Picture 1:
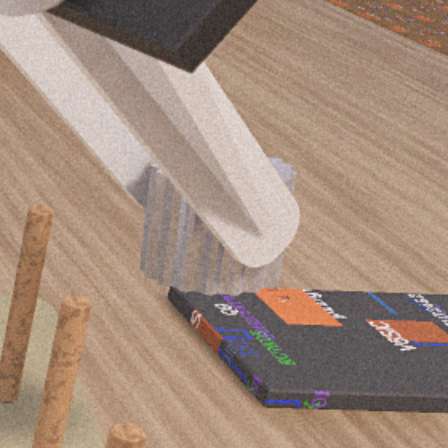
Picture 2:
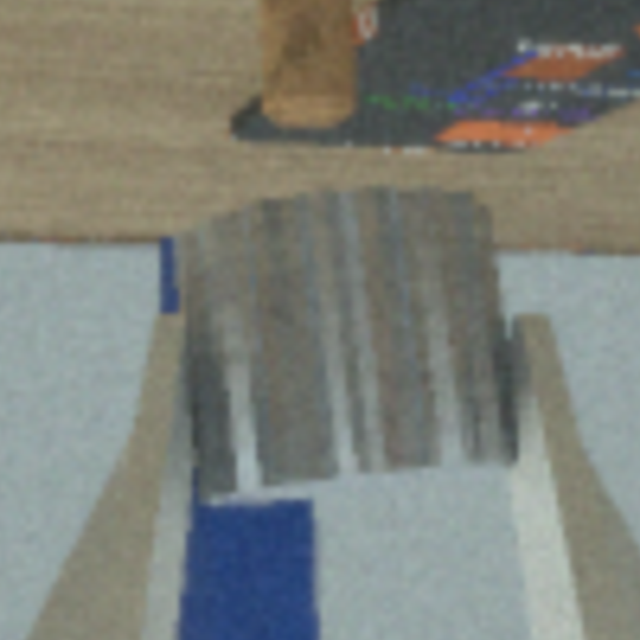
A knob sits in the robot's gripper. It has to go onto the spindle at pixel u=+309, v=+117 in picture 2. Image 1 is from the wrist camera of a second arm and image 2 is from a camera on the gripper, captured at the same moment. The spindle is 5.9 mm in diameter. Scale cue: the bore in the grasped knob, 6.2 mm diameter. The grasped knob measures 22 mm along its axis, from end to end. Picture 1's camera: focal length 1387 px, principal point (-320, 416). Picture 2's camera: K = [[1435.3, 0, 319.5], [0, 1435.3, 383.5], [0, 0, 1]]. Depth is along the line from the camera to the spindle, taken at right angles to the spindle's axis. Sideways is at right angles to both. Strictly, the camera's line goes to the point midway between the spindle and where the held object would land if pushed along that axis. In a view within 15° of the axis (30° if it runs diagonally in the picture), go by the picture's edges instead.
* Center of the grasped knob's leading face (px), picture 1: (208, 271)
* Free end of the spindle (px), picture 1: (77, 299)
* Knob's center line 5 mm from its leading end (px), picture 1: (211, 249)
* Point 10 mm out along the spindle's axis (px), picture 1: (87, 252)
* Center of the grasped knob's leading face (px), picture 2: (331, 230)
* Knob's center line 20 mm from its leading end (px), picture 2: (357, 456)
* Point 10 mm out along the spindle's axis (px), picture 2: (315, 273)
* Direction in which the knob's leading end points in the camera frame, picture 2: [-0.11, -0.99, 0.13]
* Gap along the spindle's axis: 2 mm
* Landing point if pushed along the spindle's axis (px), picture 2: (331, 211)
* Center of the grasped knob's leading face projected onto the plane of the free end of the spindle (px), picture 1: (206, 278)

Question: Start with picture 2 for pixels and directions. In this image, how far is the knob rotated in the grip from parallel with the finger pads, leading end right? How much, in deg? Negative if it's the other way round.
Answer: -6

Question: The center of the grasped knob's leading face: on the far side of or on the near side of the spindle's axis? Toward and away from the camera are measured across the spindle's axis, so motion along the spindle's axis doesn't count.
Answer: Far side

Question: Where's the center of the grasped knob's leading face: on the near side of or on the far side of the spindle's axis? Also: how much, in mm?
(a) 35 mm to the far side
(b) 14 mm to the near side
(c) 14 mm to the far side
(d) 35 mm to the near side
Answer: a

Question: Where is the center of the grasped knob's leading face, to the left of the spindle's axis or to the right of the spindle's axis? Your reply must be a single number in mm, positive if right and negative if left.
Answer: +1

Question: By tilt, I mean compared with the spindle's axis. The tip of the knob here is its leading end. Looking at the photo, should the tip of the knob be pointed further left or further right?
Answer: It should be pointed further right.

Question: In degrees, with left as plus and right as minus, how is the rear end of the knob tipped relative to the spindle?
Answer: -4°

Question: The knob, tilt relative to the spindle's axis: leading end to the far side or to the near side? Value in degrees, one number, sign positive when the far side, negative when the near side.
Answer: +4

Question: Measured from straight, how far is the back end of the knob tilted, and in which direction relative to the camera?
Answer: 4°, toward the camera
